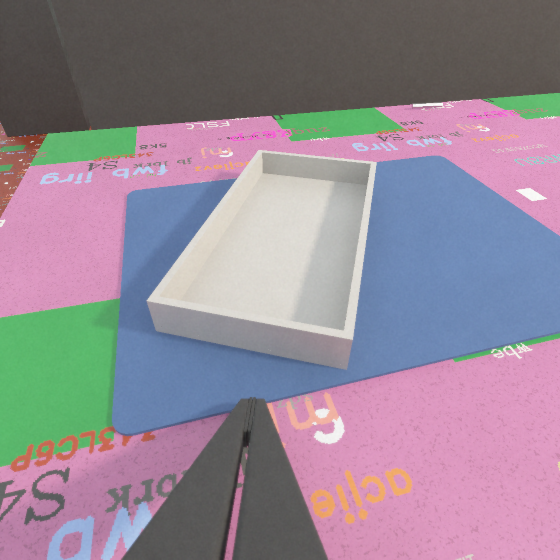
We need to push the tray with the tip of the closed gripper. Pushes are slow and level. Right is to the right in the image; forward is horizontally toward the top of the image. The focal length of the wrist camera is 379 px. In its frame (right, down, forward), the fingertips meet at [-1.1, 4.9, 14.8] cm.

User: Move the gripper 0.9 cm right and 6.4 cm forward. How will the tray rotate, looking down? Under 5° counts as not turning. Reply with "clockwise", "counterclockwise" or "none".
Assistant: none
